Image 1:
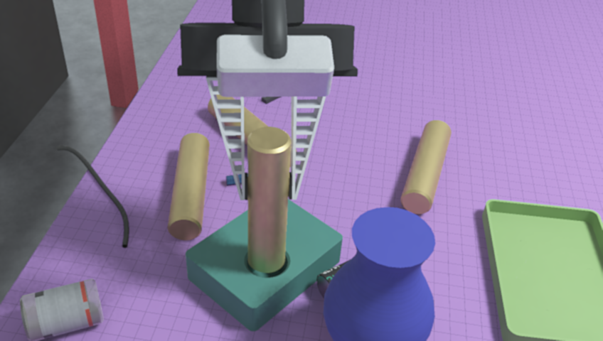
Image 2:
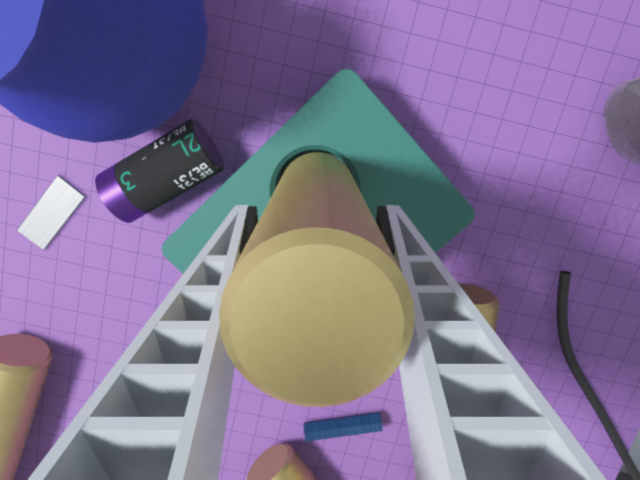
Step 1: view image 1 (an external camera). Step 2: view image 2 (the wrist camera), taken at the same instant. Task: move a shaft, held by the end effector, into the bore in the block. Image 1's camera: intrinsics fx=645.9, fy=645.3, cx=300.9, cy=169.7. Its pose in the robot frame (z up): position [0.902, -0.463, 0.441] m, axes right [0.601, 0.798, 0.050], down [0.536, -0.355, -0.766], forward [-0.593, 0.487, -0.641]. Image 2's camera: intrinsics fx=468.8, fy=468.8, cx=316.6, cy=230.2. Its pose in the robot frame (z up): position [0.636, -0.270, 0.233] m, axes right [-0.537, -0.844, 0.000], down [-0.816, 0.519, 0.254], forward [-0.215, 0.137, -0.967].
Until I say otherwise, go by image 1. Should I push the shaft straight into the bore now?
Yes. It's lined up and straight, so guide it straight in.

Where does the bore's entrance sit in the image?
(267, 260)

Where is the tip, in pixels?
(266, 260)

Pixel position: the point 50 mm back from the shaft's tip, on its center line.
(267, 216)

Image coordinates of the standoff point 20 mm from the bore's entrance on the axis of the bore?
(267, 243)

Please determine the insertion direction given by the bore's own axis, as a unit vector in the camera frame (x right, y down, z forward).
[-0.05, 0.77, 0.64]

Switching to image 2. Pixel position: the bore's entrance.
(315, 191)

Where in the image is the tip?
(317, 189)

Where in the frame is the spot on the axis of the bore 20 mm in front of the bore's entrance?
(315, 200)

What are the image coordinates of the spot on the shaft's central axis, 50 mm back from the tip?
(317, 215)

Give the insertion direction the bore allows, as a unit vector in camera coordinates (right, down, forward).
[0.00, -0.25, 0.97]

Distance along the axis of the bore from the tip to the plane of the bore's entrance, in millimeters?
1.3 mm

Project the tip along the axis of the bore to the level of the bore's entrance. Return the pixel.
(317, 188)

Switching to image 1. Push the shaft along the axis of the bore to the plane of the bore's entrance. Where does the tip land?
(266, 261)
